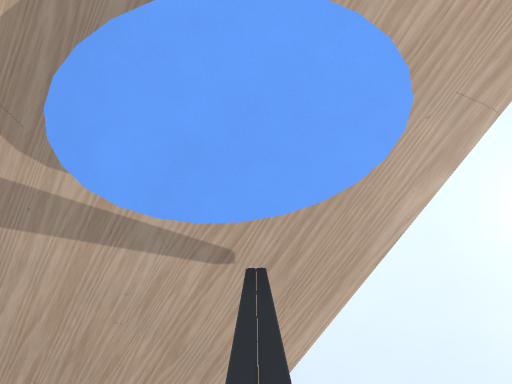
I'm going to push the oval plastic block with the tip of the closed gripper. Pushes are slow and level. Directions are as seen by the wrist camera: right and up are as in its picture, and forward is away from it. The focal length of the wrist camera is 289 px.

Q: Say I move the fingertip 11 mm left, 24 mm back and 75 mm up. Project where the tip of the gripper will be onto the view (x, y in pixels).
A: (230, 118)

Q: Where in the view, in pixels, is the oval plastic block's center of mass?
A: (229, 117)

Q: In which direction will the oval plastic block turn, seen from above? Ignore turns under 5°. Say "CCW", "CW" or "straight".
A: straight
